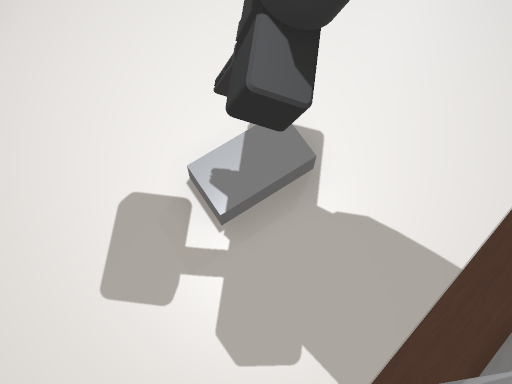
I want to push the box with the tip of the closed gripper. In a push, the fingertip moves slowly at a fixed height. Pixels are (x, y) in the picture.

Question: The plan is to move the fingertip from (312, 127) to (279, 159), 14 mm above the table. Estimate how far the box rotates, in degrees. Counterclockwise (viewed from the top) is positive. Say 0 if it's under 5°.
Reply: -8
